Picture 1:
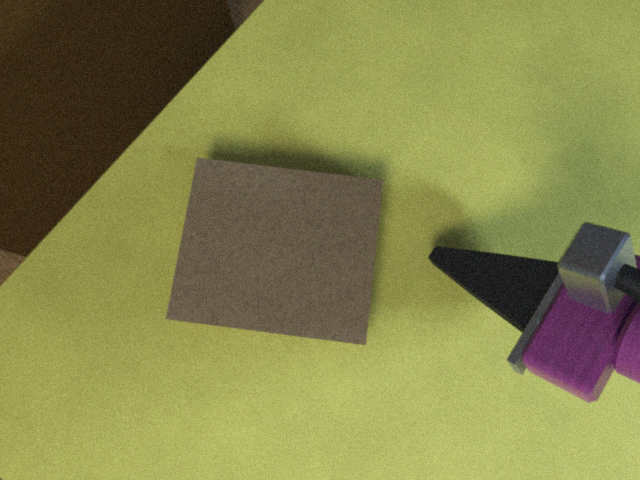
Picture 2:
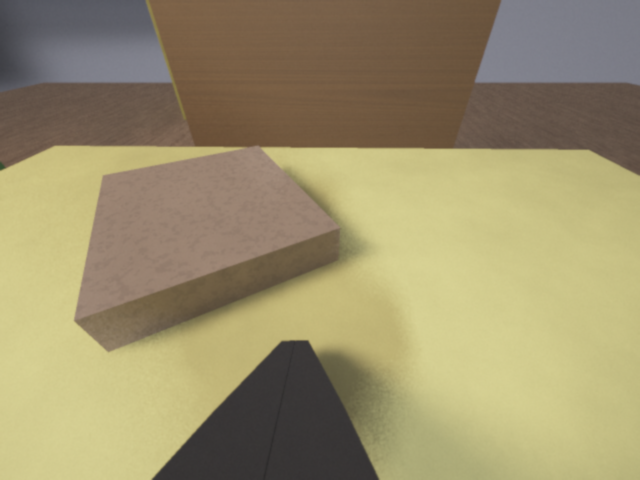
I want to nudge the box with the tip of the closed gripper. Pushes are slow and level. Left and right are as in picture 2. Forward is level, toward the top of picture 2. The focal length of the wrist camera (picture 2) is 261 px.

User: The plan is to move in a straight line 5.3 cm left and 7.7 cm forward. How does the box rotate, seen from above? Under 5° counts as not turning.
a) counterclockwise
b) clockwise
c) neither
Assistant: c
